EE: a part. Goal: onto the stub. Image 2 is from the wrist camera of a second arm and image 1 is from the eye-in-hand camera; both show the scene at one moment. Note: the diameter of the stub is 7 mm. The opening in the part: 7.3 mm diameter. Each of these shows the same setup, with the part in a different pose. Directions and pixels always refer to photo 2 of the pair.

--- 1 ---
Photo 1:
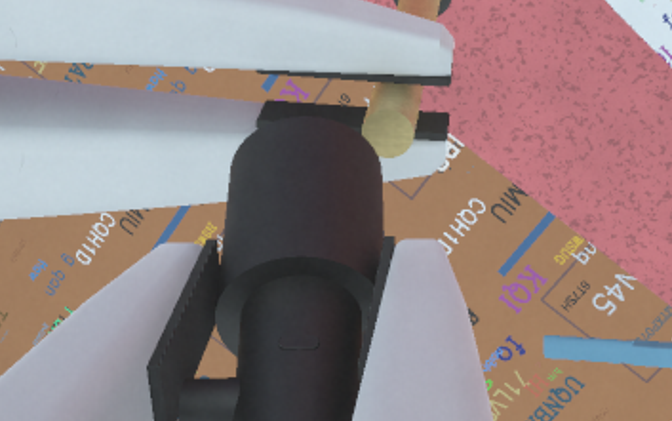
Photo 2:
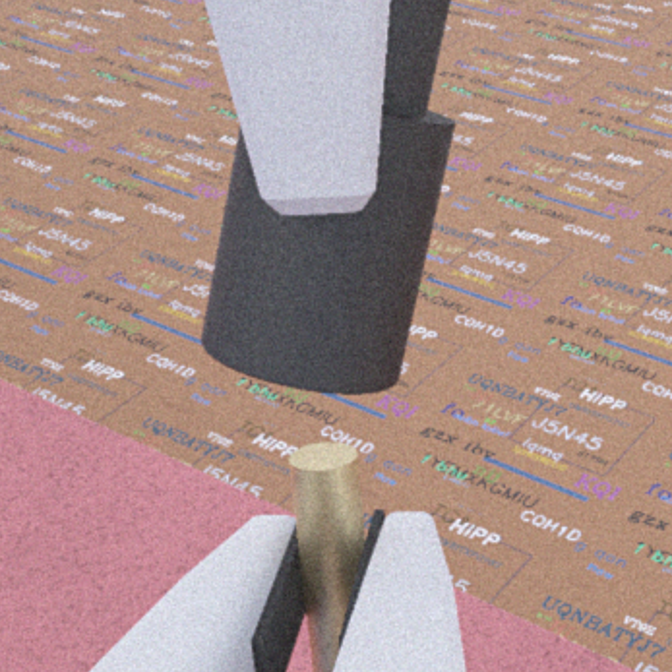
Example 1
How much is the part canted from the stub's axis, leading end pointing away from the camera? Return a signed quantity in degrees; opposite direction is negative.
-4.0
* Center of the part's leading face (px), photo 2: [300, 361]

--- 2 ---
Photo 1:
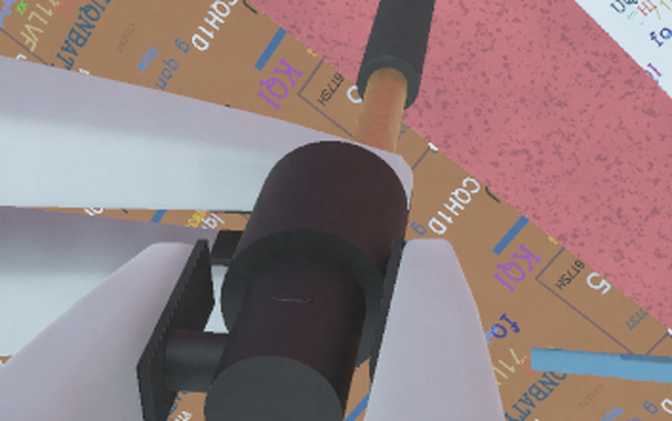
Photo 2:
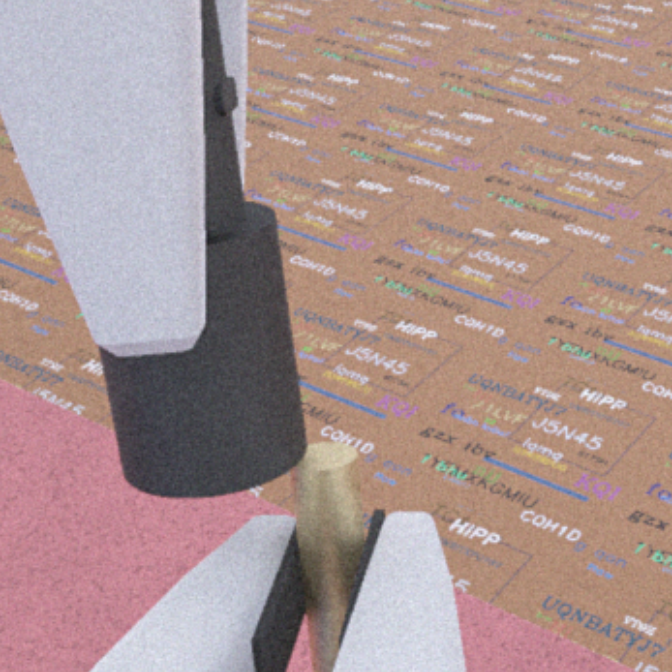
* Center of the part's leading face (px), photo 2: [216, 459]

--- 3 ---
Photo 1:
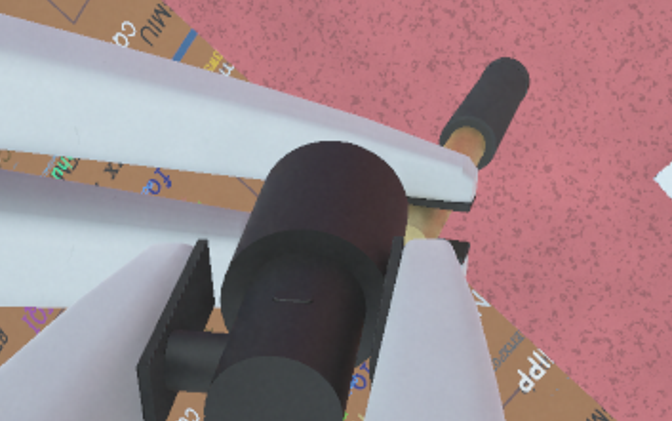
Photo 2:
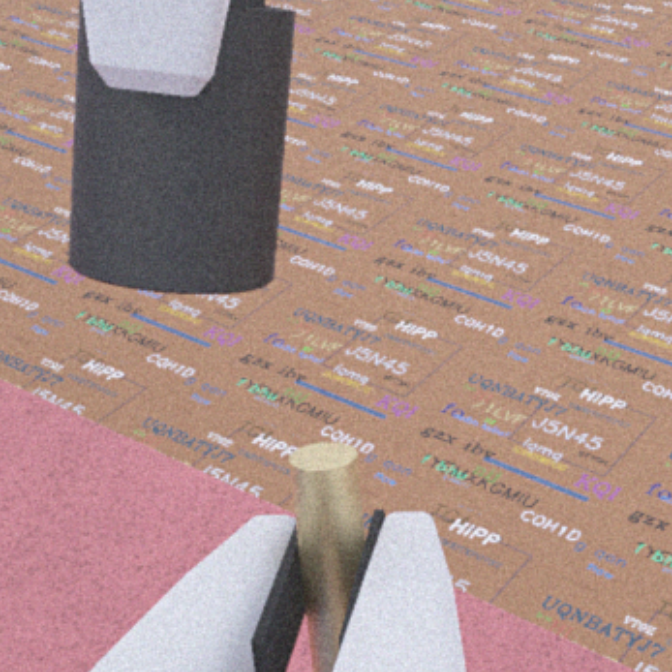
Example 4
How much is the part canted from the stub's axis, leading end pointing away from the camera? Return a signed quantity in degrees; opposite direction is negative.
-4.1
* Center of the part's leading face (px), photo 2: [172, 271]

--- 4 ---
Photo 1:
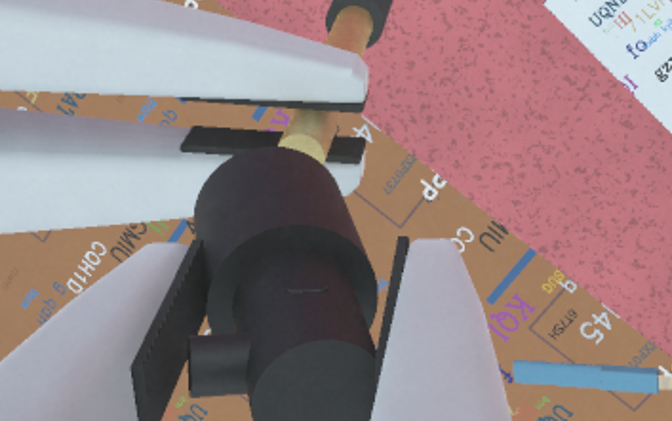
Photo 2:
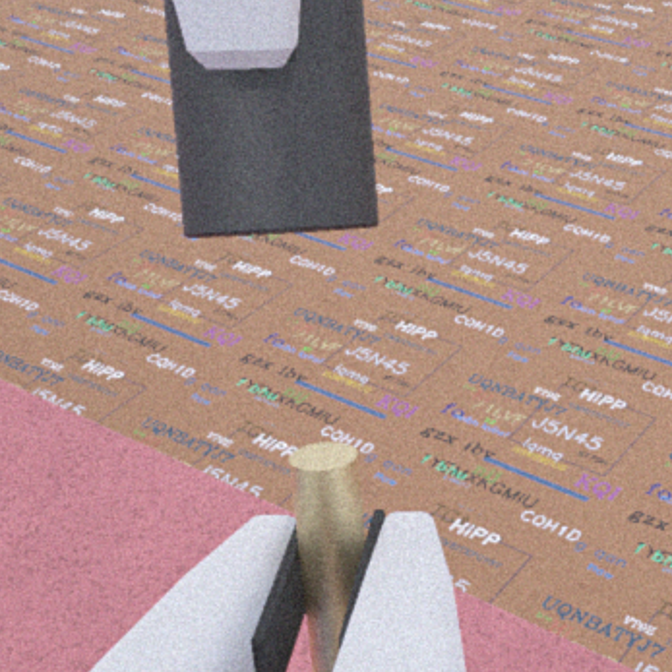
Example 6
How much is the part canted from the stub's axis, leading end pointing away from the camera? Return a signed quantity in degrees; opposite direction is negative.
-15.9
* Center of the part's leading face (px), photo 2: [282, 232]

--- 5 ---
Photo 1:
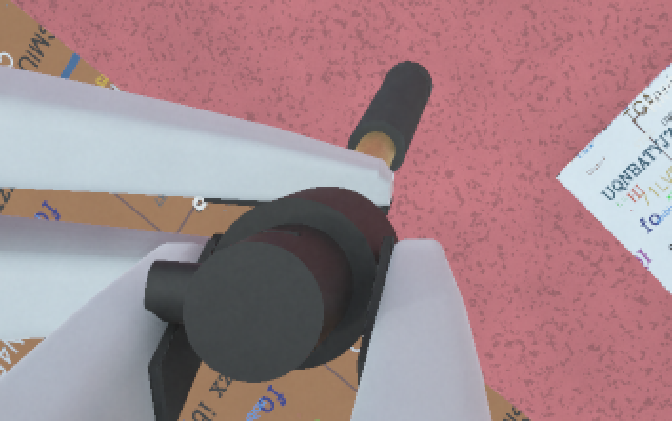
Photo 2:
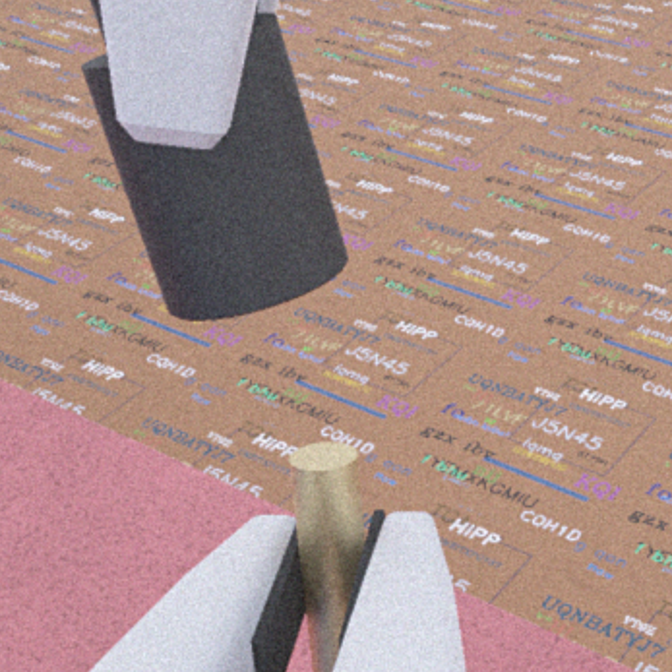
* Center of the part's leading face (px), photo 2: [259, 284]

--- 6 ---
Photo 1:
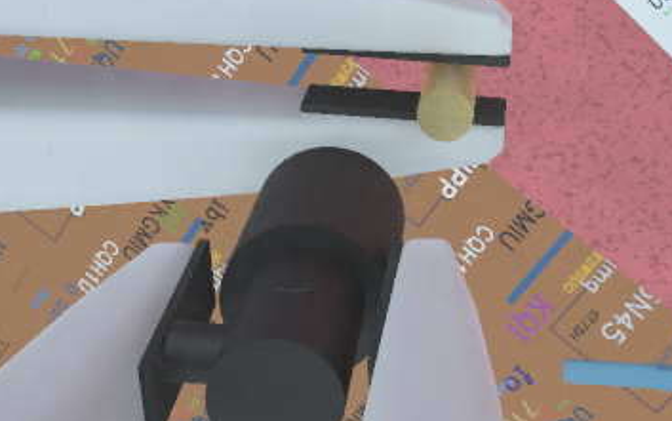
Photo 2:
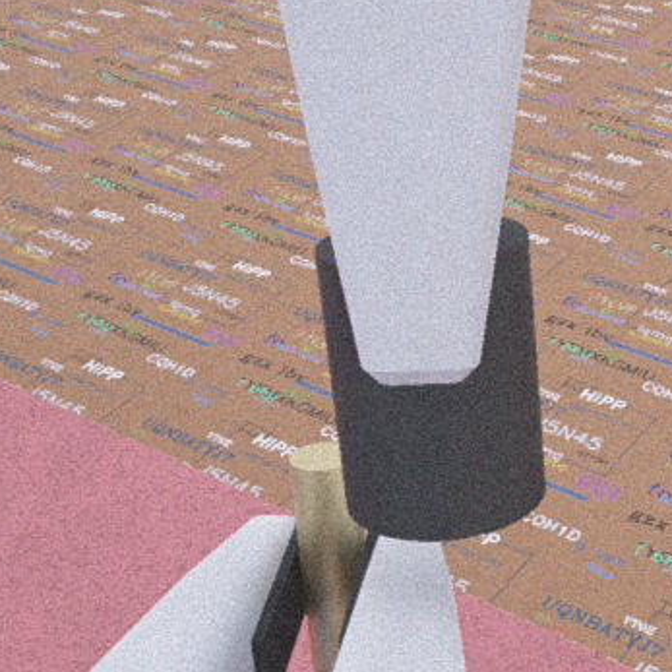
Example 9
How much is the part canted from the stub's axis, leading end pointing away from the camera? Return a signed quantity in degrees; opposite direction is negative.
-1.1
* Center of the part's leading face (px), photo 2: [446, 497]
